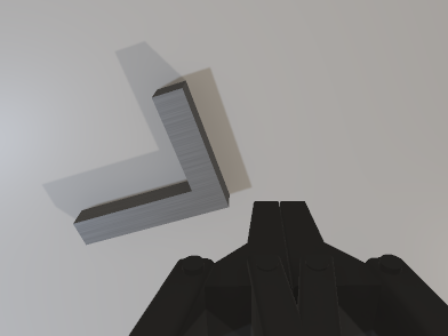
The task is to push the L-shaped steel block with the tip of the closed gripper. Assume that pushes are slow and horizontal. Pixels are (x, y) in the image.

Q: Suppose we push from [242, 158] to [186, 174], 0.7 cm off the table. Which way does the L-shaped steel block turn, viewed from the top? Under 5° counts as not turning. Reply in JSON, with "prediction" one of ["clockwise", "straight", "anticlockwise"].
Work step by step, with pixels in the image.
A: In the image, it goes mostly left.
The center of mass is at [165, 183].
The push's line passes through the center of mass.
Pushing left, through the center of mass, slides it with almost no turn.
Answer: {"prediction": "straight"}
